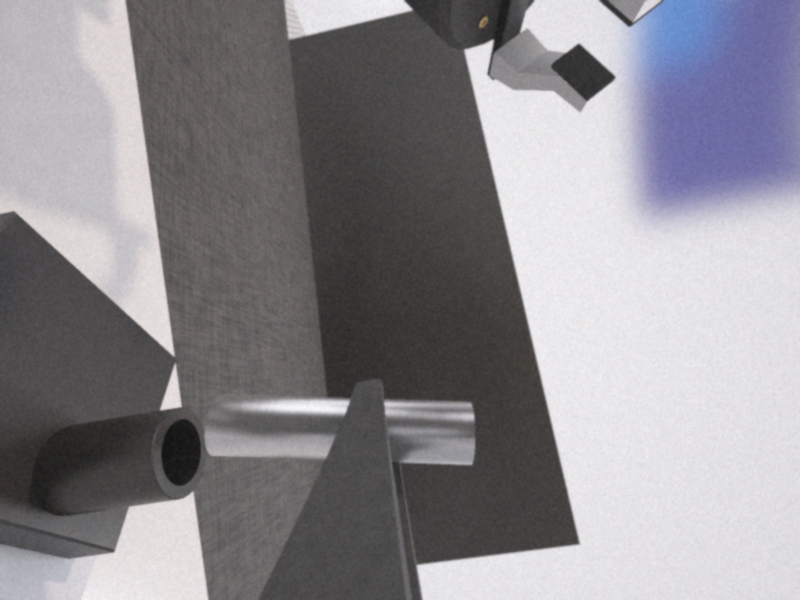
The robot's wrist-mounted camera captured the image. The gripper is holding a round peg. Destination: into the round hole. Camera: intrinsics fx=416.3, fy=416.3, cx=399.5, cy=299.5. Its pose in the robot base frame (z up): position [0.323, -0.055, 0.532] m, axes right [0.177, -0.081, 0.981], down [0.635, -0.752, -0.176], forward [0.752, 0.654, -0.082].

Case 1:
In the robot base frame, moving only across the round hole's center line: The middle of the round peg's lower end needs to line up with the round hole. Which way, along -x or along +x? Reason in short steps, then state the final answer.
Move toward the bottom of the picture ≈ 6.9 mm, along [0.45, -0.89, 0.00]
Move to the far side ≈ 0.1 mm, along [0.89, 0.45, 0.00]
x: 6.9 × 0.45 + 0.1 × 0.89 = 3.2 mm
Answer: +x

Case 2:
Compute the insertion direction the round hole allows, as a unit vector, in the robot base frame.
[0.00, 0.00, -1.00]

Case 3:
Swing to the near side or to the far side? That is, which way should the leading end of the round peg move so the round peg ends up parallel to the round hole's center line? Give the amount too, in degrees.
7° to the far side

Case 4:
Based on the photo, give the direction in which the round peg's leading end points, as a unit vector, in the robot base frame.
[-0.18, 0.11, -0.98]

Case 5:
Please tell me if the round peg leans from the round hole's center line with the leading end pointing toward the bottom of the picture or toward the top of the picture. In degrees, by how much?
11° up

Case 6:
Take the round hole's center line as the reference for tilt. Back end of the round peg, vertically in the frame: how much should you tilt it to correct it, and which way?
11°, up

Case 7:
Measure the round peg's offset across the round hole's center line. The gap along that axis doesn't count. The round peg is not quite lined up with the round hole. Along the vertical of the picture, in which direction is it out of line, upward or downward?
Upward

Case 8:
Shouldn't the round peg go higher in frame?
No
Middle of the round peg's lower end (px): (219, 424)
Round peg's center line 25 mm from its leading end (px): (294, 426)
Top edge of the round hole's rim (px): (181, 418)
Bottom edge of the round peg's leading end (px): (214, 455)
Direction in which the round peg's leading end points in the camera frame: [-1.00, -0.03, 0.02]
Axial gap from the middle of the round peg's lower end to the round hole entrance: 13.1 mm
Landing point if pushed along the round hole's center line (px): (181, 430)
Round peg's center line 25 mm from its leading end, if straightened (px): (291, 412)
